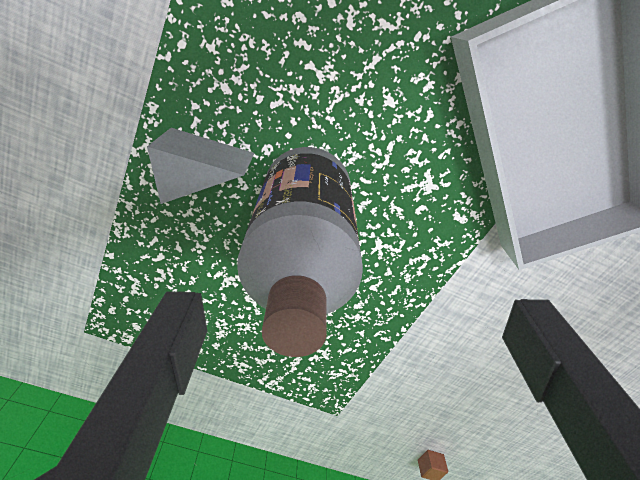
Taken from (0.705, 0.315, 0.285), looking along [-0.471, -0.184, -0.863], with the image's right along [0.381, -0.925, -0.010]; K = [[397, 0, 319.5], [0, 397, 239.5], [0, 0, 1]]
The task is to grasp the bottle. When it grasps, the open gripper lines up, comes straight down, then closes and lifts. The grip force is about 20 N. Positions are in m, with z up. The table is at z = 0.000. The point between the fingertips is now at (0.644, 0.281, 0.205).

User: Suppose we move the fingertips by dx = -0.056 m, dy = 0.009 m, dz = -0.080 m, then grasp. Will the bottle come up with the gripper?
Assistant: Yes

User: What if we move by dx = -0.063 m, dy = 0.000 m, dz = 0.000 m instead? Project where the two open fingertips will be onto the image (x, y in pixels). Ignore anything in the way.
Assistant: (159, 444) and (394, 449)

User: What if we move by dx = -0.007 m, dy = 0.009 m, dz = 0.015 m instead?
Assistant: (145, 364) and (483, 371)
